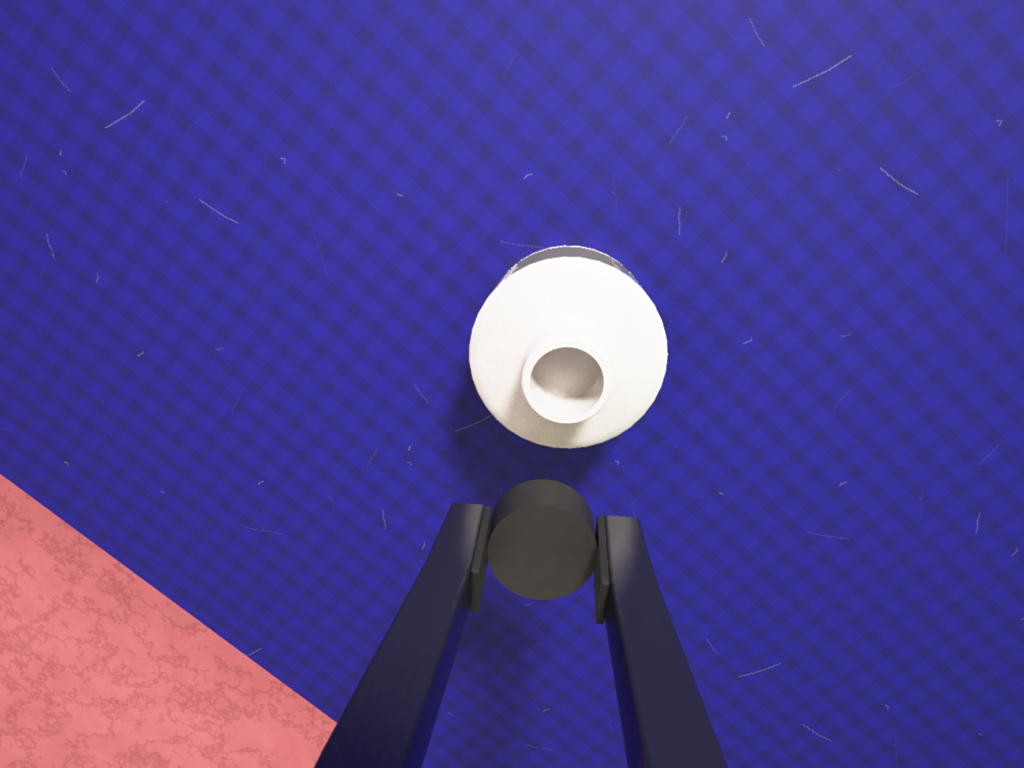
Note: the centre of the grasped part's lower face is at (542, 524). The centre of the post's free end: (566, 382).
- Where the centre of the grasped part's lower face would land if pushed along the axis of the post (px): (542, 517)
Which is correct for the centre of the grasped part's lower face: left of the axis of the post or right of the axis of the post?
Left
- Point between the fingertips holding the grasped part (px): (543, 529)
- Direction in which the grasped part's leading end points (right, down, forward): [0.05, -0.31, 0.95]
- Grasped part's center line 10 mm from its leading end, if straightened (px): (540, 544)
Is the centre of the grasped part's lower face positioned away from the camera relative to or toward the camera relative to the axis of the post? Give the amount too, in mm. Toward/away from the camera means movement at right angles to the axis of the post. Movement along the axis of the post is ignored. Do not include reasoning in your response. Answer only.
Away, 41.2 mm
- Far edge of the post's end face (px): (564, 423)
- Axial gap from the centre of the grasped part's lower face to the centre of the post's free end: 3.9 mm
